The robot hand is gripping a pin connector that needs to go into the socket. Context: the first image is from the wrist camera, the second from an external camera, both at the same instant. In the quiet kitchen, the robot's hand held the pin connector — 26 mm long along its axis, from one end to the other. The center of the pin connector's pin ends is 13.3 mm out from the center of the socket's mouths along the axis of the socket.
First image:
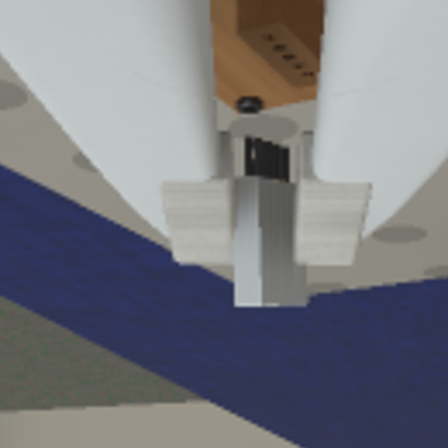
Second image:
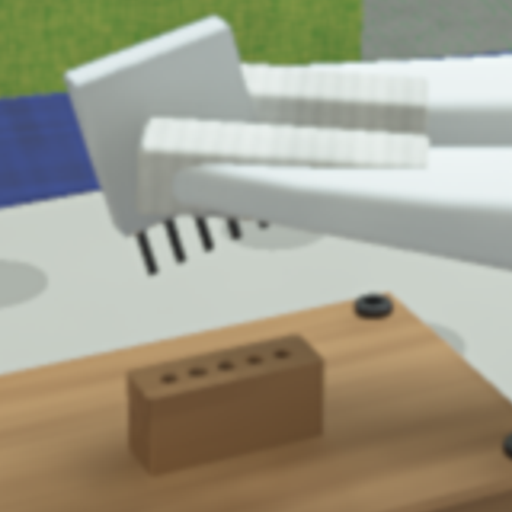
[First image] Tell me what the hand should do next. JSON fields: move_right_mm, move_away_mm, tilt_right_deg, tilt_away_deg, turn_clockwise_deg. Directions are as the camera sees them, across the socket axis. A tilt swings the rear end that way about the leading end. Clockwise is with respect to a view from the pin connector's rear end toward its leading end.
{"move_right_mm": 3.4, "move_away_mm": -2.0, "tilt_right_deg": -2, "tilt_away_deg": -15, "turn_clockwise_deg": -2}
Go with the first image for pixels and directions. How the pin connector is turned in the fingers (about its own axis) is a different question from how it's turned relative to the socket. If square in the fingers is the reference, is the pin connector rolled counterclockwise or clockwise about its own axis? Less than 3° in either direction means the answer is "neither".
counterclockwise
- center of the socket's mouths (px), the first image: [289, 57]
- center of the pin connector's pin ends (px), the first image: [267, 141]
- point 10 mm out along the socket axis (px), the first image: [289, 116]
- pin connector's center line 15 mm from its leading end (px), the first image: [270, 236]
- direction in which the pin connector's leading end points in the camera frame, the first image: [-0.03, -1.00, -0.03]
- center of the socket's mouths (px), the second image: [226, 365]
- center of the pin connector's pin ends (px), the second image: [209, 249]
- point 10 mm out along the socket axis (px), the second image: [225, 288]
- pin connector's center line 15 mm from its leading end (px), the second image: [173, 135]
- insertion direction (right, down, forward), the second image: [-0.05, 0.94, 0.35]
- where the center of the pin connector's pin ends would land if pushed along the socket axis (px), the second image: [211, 351]
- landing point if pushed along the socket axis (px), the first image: [267, 63]
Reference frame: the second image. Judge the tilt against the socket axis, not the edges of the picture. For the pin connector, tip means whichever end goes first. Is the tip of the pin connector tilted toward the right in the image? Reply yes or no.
yes
